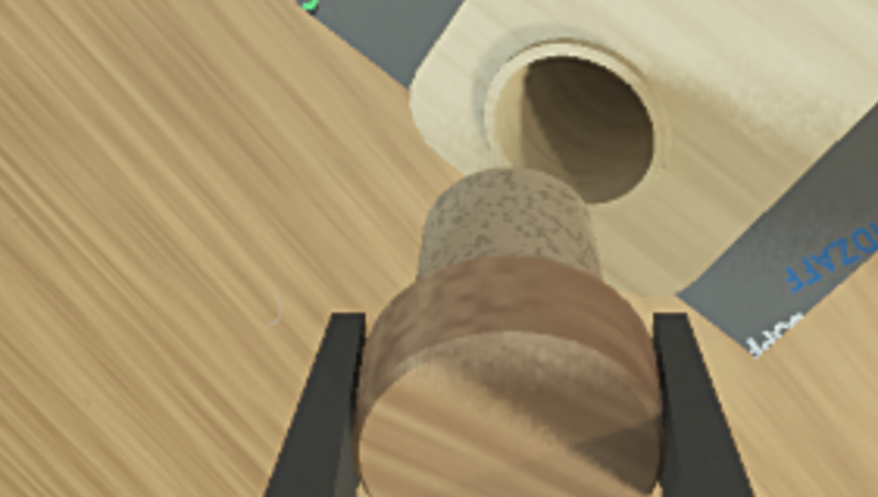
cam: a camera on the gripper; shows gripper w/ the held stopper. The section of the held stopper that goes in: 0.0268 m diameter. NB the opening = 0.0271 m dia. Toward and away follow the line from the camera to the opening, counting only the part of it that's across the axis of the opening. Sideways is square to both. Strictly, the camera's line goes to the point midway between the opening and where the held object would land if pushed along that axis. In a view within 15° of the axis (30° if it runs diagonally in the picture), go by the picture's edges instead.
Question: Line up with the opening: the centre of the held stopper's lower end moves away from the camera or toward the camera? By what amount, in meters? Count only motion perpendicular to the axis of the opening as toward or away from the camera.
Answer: toward, 0.004 m

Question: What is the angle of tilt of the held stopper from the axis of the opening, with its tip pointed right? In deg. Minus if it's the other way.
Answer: -19

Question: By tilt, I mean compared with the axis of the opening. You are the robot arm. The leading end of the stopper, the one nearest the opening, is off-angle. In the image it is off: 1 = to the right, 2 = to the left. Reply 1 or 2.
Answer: 2

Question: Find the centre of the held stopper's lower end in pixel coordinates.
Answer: [509, 239]

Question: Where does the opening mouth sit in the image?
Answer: [573, 132]

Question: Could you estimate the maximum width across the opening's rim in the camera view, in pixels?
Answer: 168 px

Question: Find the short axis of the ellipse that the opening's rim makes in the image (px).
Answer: 139 px

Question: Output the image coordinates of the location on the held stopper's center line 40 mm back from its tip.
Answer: [509, 431]

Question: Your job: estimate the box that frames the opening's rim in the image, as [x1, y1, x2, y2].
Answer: [495, 55, 654, 204]

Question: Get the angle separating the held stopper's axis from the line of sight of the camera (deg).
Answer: 36°

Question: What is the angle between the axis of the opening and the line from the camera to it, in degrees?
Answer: 34°

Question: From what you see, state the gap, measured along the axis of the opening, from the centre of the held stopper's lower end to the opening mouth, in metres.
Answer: 0.027 m

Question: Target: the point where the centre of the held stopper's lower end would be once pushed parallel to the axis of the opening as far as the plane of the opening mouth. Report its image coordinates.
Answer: [567, 151]

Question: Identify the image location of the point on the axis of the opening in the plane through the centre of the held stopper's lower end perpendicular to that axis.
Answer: [515, 219]

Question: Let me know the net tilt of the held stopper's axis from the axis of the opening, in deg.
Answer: 20°

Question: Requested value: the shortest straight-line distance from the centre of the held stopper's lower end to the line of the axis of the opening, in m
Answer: 0.004 m
